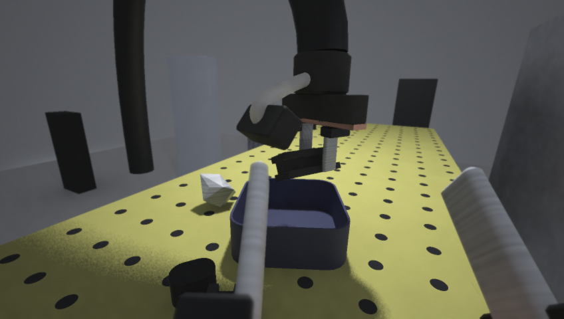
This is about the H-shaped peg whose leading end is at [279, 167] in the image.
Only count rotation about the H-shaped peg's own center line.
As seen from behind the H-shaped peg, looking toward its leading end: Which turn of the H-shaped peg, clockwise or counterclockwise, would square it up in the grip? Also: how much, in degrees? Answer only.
Counterclockwise, 25°
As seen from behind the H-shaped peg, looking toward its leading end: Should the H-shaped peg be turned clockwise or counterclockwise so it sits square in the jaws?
Counterclockwise
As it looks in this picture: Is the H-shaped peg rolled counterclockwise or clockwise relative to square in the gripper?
Counterclockwise
